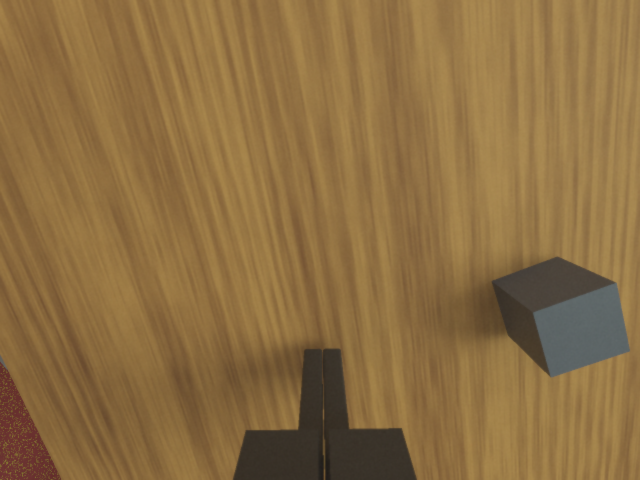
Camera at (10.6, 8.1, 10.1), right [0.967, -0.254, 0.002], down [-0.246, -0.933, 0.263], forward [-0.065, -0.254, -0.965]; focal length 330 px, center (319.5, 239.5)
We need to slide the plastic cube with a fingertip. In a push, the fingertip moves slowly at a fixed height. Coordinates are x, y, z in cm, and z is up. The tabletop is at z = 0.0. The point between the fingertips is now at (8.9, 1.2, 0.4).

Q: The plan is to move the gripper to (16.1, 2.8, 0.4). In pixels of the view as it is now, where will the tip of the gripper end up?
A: (533, 273)

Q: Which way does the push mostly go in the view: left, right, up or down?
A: right

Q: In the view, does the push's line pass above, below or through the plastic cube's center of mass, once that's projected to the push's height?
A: Above it

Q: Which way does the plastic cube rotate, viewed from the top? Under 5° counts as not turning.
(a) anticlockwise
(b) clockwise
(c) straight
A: b

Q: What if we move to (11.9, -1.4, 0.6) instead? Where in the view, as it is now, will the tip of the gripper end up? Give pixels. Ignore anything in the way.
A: (423, 412)
